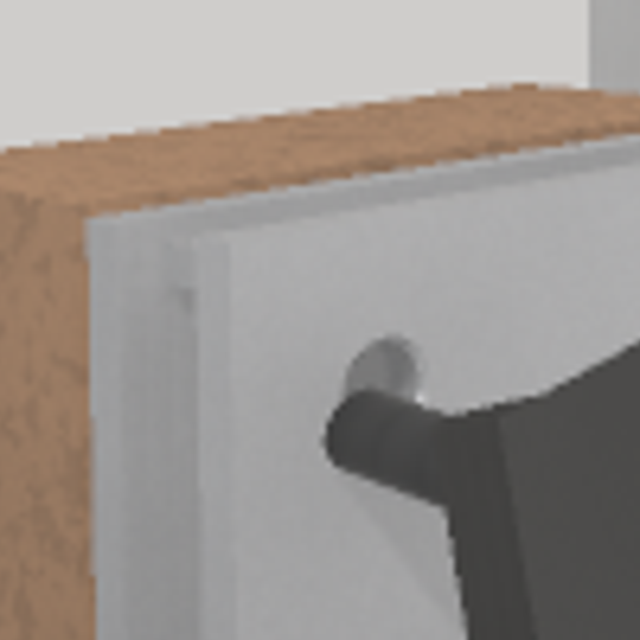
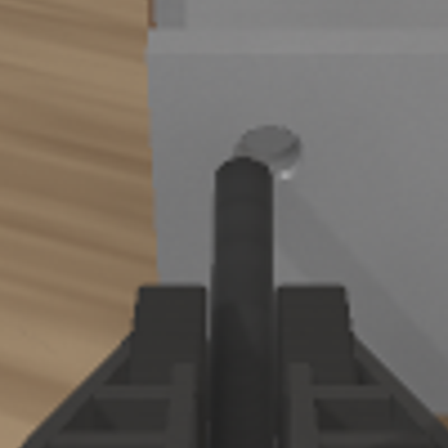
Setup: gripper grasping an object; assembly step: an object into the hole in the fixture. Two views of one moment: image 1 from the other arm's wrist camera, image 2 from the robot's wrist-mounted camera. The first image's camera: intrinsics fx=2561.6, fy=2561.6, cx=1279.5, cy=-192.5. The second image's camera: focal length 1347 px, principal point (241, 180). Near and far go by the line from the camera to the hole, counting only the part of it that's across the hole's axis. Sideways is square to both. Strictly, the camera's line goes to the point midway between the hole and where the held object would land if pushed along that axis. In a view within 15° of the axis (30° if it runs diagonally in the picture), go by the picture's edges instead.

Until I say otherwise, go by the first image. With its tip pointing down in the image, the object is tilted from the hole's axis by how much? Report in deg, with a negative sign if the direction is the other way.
-4.1
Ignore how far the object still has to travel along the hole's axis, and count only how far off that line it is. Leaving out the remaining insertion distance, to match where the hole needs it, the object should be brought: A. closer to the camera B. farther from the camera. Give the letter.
B
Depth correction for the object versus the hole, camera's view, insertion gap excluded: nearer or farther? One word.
farther
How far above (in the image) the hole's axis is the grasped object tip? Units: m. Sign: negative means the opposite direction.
-0.0032
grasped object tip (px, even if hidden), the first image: (356, 428)
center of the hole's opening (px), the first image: (386, 388)
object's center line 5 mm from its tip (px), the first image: (397, 443)
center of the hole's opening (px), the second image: (269, 154)
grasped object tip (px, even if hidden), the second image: (243, 174)
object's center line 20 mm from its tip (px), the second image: (242, 320)
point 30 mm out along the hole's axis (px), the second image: (275, 369)
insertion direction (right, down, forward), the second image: [0.00, -0.64, 0.77]
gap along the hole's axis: 0.0003 m
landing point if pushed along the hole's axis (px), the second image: (243, 172)
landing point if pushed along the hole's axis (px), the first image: (354, 427)
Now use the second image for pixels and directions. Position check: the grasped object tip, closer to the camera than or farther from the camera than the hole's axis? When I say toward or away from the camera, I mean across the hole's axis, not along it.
farther
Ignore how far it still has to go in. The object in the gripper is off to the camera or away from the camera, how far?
Away from the camera, 2.3 mm.
